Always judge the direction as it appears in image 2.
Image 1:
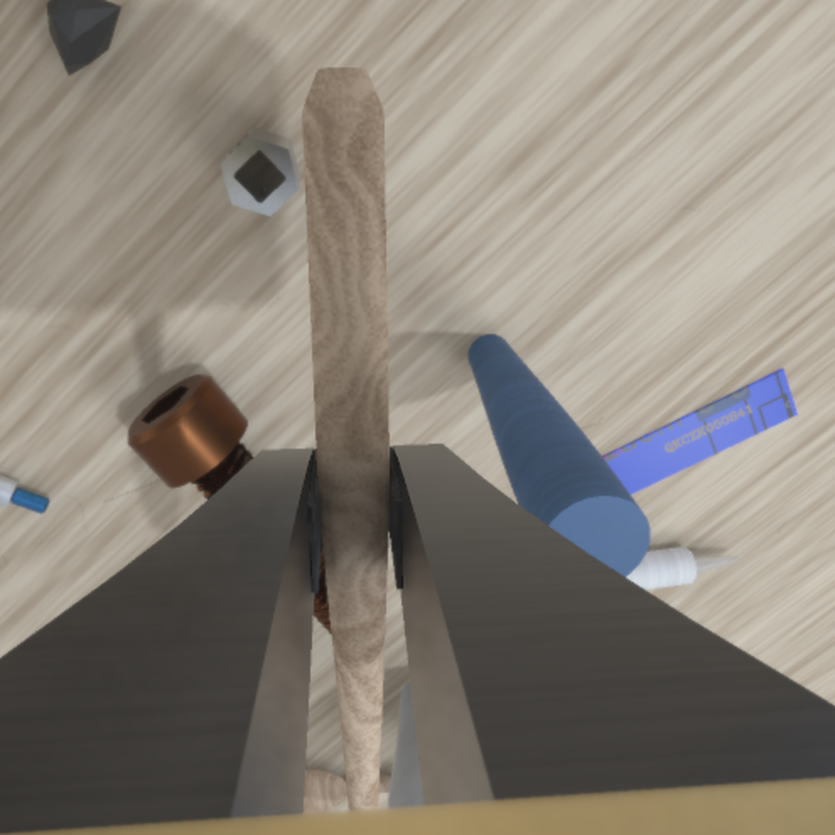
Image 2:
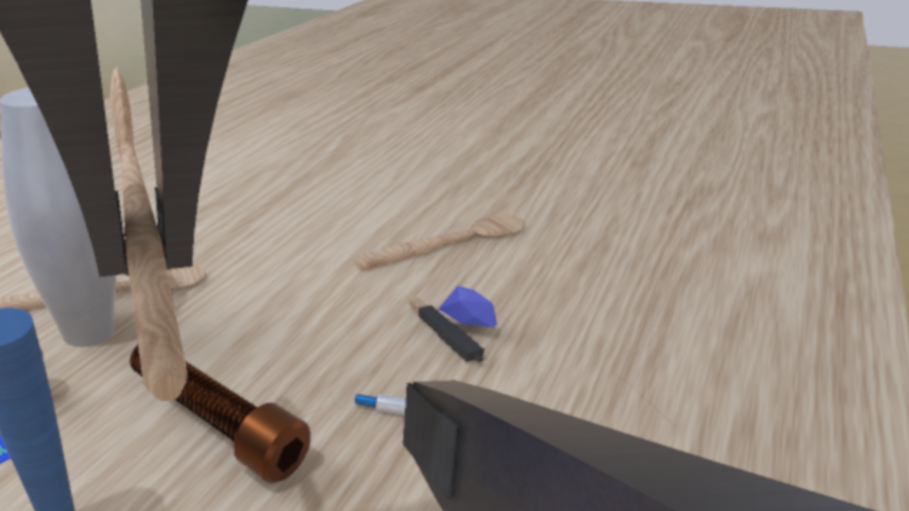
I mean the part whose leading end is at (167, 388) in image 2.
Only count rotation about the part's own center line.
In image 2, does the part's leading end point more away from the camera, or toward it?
Toward
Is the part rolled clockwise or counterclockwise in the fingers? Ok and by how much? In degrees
Clockwise, 1 degree
